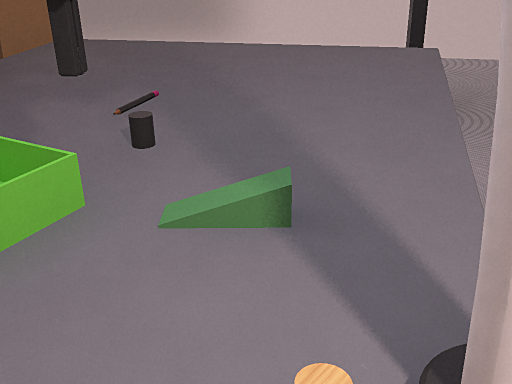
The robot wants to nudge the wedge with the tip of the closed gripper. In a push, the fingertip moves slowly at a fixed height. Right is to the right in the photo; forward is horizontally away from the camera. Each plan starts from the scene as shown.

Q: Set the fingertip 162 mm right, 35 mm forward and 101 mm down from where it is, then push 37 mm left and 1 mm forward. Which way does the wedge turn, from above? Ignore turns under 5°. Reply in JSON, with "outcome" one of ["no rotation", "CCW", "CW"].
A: {"outcome": "CW"}

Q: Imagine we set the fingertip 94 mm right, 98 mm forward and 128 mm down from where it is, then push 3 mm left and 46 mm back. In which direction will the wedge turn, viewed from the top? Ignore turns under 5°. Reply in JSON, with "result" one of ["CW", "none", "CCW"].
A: {"result": "CCW"}

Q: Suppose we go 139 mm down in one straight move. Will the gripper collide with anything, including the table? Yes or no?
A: Yes

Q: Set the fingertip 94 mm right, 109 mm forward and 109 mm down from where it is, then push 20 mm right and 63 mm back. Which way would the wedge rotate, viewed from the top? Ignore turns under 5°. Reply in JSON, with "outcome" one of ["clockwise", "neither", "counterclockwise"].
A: {"outcome": "clockwise"}

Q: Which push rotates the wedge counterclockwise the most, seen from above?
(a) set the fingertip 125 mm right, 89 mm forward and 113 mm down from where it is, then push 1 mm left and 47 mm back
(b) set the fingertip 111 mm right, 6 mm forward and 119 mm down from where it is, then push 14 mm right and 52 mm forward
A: (b)
